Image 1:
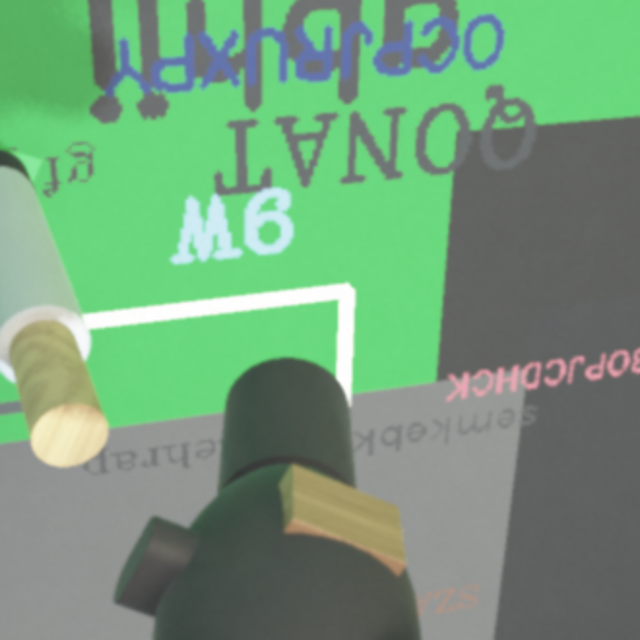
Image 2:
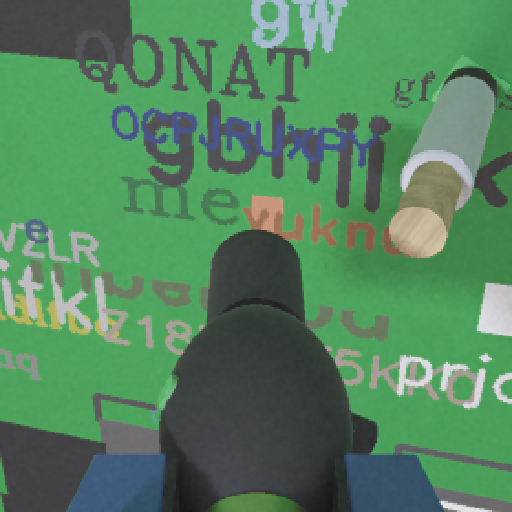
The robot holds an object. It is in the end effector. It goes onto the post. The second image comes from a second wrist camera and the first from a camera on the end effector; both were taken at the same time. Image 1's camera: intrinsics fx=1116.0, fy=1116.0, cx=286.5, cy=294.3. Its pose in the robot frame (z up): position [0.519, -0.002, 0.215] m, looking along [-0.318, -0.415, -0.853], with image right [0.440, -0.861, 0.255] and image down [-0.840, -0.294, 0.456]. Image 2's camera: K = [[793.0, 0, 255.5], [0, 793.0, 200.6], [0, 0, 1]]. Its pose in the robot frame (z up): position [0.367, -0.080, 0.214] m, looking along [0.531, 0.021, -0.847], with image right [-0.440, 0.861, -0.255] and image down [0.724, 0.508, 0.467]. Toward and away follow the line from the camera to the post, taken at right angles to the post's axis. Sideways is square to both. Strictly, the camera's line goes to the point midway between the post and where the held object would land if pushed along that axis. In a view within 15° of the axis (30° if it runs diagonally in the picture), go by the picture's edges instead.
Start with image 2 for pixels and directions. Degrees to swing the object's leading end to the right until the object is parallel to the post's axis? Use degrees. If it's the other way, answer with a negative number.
19

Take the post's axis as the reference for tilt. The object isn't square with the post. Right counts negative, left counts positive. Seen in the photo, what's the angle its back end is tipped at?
-19°

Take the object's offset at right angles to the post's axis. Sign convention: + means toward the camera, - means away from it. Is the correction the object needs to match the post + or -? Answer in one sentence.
The correction is +.

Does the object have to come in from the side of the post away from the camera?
Yes

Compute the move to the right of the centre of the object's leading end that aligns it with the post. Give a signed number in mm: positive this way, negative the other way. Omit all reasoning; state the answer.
24

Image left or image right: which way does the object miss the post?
Image left
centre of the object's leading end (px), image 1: (287, 408)
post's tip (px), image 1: (70, 435)
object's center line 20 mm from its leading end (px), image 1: (287, 502)
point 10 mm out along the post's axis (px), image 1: (83, 478)
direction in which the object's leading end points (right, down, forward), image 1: [0.00, -0.48, 0.88]
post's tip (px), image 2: (417, 232)
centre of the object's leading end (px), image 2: (255, 267)
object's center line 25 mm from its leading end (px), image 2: (255, 351)
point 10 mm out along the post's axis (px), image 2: (408, 257)
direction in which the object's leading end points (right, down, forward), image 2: [0.00, -0.48, 0.88]
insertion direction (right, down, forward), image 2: [0.34, -0.41, 0.84]
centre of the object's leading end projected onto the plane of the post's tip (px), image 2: (276, 237)
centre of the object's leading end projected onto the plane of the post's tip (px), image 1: (257, 360)

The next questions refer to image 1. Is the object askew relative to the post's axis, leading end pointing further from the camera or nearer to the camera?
further

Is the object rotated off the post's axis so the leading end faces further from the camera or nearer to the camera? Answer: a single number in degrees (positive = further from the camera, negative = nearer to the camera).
8
